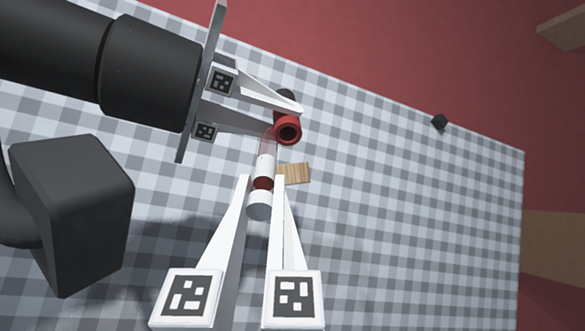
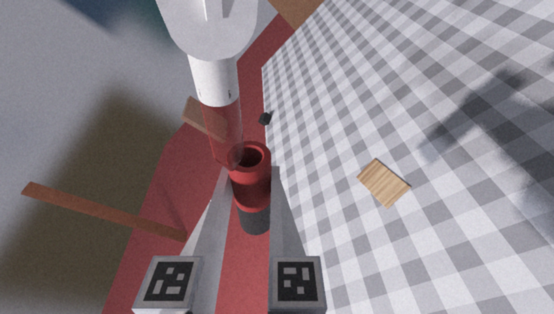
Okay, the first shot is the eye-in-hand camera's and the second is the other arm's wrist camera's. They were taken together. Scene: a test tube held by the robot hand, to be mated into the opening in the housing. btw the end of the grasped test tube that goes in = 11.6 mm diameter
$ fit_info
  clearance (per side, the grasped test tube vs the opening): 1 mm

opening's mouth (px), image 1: (288, 134)
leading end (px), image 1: (270, 129)
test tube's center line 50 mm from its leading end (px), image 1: (264, 176)
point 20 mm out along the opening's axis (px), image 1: (290, 150)
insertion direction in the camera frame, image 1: [-0.08, -0.63, 0.77]
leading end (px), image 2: (231, 168)
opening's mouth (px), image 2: (248, 155)
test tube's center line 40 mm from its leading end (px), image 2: (217, 84)
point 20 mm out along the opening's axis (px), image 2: (244, 123)
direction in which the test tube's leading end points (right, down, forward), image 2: [-0.04, 0.62, 0.78]
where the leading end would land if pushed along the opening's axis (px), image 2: (234, 183)
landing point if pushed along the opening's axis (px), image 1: (270, 121)

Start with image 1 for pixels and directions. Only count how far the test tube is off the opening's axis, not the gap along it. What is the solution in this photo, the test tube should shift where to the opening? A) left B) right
B

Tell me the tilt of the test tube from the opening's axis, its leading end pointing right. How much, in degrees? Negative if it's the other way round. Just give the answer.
+5

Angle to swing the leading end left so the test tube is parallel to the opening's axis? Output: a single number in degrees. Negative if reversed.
+5

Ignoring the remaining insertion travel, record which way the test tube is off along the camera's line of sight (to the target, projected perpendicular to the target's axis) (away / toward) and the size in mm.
Toward, 12.1 mm

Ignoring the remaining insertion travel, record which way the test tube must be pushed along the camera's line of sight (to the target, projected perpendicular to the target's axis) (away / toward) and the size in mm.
Away, 12.1 mm

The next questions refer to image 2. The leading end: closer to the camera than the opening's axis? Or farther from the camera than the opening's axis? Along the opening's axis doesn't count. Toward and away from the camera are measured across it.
closer

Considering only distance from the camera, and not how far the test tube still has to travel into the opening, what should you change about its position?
Move it farther from the camera
